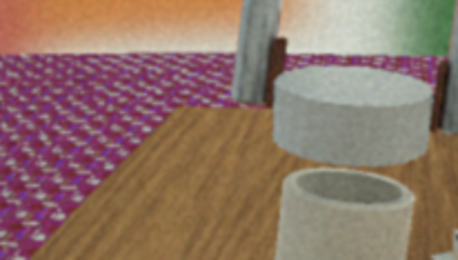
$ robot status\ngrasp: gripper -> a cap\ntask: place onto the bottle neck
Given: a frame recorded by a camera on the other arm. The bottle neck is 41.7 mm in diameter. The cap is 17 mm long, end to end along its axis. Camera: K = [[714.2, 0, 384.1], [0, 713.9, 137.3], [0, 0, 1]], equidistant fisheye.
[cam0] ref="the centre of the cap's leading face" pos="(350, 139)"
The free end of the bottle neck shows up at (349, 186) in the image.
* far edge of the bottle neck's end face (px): (351, 169)
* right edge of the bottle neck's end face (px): (411, 194)
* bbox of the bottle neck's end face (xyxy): [286, 168, 411, 207]
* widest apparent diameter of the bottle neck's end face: 126 px
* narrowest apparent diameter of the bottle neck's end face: 35 px
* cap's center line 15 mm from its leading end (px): (354, 91)
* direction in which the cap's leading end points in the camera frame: [-0.08, 0.95, 0.31]
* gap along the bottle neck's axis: 0.016 m
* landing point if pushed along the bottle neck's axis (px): (344, 187)

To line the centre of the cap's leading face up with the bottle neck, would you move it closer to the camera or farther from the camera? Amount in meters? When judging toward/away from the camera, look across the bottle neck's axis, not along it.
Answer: Unclear from this view: somewhere between 0.003 m closer and 0.008 m farther. A closer look or another angle would help.

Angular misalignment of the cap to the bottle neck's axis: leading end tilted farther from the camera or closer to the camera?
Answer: farther

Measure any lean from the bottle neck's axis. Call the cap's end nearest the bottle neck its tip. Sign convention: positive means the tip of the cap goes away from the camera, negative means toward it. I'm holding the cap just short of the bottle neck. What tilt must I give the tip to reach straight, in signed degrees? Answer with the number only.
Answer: -6

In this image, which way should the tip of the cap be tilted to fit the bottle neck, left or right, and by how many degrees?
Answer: Left, 3 degrees

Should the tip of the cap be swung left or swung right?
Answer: It should be swung left.
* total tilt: 7 deg
